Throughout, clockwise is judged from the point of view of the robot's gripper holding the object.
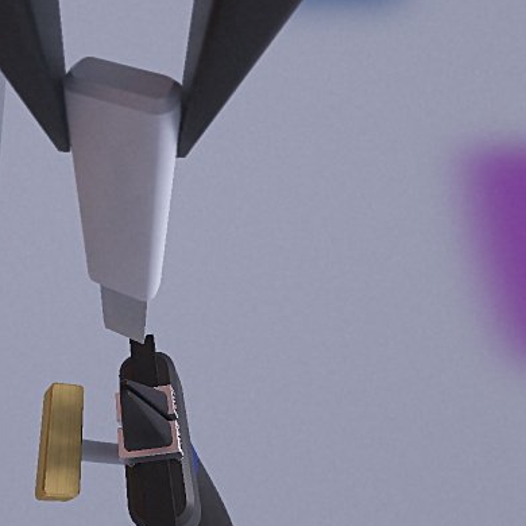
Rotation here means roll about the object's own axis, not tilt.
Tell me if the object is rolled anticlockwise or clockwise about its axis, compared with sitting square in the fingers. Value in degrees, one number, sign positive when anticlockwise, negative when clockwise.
-20

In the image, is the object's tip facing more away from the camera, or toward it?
Away
